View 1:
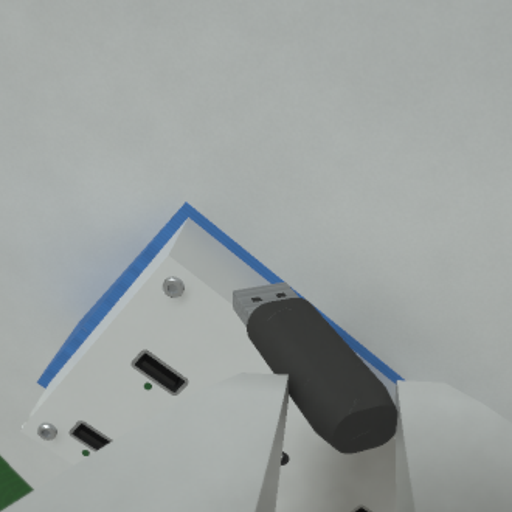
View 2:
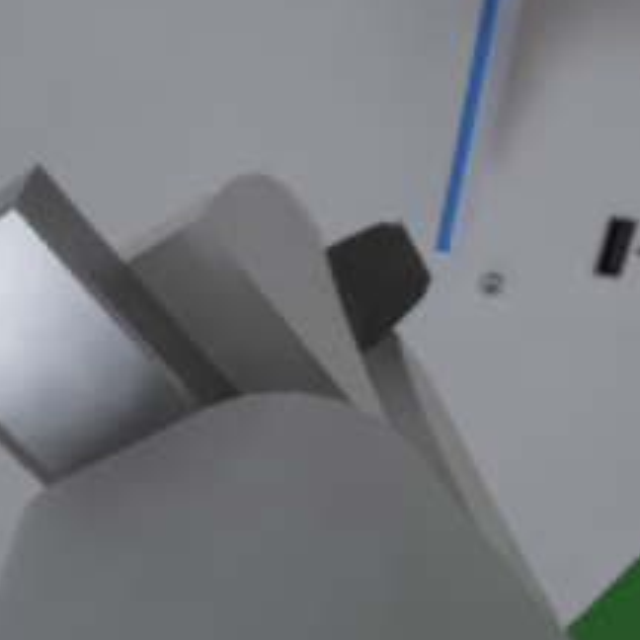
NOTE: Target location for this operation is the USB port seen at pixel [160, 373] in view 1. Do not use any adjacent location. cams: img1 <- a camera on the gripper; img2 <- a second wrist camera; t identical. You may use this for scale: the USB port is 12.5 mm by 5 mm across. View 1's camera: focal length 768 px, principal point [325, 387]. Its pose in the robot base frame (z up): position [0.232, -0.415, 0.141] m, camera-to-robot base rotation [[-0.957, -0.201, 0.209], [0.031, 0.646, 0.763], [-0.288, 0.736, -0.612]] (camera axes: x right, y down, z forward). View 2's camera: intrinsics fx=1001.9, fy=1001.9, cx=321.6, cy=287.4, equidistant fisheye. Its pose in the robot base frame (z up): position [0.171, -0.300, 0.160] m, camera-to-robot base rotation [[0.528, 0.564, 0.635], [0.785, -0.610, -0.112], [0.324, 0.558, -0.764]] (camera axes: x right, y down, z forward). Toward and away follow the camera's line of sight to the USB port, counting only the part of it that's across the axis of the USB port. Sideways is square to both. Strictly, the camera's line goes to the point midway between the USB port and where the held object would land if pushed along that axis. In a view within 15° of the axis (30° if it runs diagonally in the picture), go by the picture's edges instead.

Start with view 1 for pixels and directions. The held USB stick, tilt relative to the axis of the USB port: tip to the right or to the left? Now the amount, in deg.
25.2 degrees left
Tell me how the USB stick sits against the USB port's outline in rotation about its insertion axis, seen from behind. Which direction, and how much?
Counterclockwise, 40.1 degrees
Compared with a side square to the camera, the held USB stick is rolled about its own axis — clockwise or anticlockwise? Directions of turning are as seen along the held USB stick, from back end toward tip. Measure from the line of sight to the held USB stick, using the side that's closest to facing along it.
clockwise
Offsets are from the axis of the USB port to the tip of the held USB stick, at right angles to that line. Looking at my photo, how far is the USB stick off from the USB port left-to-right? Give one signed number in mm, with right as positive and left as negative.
+15.3 mm
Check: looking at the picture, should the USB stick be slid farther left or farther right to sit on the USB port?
Farther left
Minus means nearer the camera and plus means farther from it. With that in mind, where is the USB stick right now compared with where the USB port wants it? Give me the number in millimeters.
-37.8 mm
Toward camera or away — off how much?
37.8 mm toward the camera.
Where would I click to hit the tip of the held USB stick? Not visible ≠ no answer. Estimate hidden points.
[259, 295]
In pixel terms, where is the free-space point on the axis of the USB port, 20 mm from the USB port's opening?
[140, 420]
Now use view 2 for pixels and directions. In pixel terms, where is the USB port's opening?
[615, 247]
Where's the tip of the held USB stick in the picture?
[407, 255]
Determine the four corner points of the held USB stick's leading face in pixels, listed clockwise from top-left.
[379, 230], [401, 218], [435, 281], [412, 292]
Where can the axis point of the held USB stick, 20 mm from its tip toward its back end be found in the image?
[380, 274]
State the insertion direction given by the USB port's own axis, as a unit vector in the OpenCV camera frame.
[0.05, -0.55, 0.83]
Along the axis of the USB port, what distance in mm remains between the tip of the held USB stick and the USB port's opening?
14.5 mm
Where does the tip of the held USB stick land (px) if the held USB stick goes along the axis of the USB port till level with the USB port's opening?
[404, 214]
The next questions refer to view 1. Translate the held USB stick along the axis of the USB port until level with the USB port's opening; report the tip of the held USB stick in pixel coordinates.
[267, 266]
